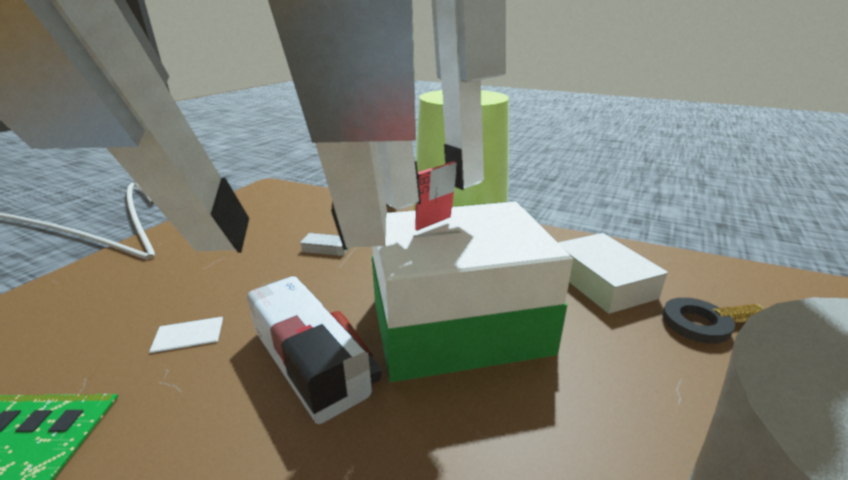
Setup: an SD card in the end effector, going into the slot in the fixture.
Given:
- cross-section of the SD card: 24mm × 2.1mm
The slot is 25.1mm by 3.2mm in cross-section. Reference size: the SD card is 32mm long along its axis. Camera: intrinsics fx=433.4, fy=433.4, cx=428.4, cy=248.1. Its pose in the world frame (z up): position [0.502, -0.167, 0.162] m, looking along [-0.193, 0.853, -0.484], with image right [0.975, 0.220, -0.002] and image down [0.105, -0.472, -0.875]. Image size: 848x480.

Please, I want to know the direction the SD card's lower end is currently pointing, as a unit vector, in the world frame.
[-0.08, 0.09, -0.99]
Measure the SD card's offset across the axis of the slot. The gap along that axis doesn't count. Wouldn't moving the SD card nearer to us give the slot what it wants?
Yes
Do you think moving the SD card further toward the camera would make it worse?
No
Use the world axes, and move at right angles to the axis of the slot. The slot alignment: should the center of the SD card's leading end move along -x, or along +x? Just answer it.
+x
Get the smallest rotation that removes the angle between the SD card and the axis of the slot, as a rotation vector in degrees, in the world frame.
[-5, -4, 0]
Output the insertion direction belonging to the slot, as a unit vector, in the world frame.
[0.00, 0.00, -1.00]
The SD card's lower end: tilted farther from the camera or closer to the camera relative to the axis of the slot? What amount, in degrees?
Farther, 5.9°
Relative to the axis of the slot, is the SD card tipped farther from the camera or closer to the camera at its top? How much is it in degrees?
Closer, 5.9°
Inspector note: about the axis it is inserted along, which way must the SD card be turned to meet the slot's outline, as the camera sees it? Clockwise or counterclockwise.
clockwise
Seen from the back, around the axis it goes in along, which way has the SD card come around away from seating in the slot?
Counterclockwise
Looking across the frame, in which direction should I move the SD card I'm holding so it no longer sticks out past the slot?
To the right.
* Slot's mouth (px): (436, 233)
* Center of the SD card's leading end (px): (433, 223)
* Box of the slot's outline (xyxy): [412, 230, 461, 237]
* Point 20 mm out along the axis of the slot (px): (437, 197)
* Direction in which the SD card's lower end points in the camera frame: [-0.06, 0.82, 0.57]
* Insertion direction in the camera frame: [0.00, 0.88, 0.48]
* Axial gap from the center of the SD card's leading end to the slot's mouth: 2.4 mm
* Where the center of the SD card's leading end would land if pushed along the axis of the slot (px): (433, 227)
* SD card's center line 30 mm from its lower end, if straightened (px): (433, 168)
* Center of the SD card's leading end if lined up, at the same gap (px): (436, 229)
